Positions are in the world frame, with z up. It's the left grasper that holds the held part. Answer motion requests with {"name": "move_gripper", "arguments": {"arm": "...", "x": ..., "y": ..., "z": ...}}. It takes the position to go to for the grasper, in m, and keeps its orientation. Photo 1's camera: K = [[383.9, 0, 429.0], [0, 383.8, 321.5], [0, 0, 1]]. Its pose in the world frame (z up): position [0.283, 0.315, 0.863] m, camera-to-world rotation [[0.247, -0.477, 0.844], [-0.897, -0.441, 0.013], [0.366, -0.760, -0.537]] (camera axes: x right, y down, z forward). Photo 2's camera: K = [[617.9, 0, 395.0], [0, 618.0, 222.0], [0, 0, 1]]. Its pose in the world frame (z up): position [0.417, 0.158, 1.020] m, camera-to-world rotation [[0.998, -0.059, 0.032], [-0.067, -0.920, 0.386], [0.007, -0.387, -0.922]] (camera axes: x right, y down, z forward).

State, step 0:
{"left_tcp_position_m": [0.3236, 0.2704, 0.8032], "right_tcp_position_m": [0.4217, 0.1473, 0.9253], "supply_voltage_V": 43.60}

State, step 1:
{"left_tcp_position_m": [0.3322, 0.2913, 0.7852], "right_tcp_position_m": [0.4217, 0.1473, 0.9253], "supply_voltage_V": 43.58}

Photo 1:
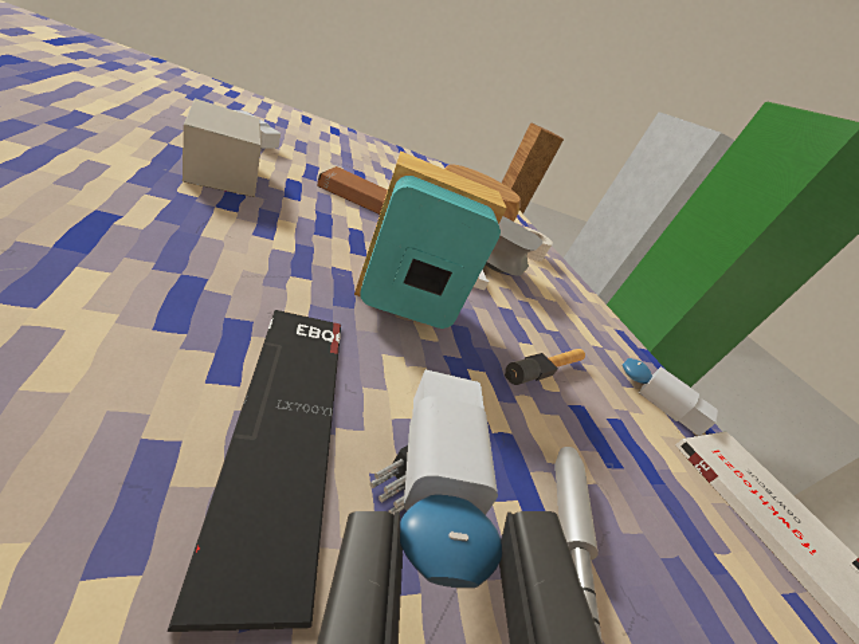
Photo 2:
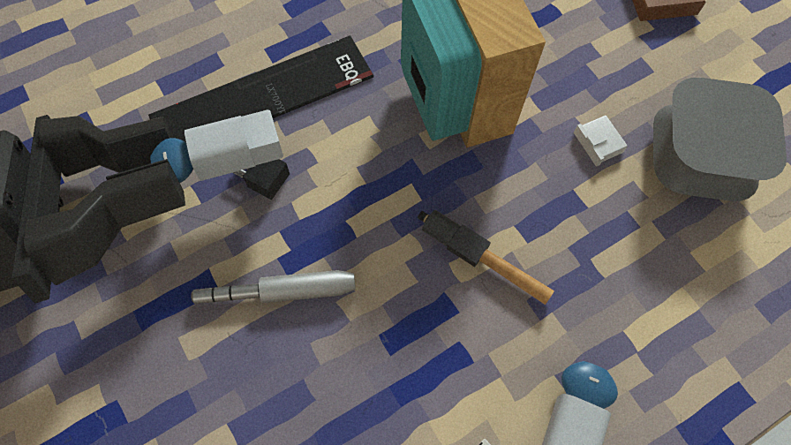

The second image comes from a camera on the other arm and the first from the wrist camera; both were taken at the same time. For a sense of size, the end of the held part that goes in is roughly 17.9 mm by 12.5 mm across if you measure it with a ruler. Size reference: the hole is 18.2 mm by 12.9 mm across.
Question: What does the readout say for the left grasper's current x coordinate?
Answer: 0.3322

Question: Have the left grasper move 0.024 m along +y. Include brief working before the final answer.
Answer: Now at [0.3322, 0.2913, 0.7852]
Move by [0.0000, 0.0240, 0.0000]
x: 0.3322 + 0.0000 = 0.3322
y: 0.2913 + 0.0240 = 0.3153
z: 0.7852 + 0.0000 = 0.7852
So: {"name": "move_gripper", "arguments": {"arm": "left", "x": 0.3322, "y": 0.3153, "z": 0.7852}}

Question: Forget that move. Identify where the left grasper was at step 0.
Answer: [0.3236, 0.2704, 0.8032]
